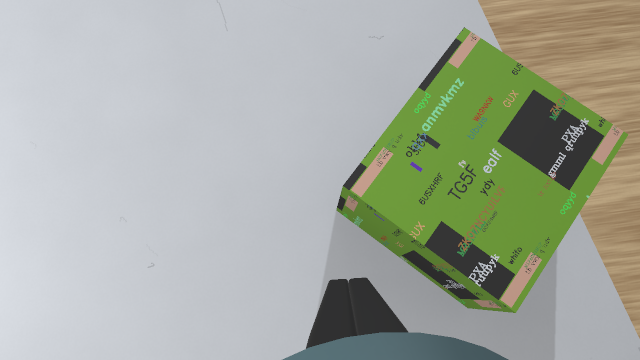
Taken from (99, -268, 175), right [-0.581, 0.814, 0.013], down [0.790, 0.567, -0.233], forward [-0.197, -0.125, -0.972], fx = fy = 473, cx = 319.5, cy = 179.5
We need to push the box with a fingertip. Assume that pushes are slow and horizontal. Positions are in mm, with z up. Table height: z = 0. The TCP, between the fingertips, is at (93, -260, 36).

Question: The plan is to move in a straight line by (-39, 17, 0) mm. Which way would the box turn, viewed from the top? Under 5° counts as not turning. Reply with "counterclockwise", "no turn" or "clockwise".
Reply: counterclockwise

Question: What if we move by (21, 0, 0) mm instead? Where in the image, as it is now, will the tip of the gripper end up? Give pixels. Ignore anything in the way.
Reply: (305, 352)

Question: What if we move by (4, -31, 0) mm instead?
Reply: (252, 237)

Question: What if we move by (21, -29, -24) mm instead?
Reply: (235, 289)
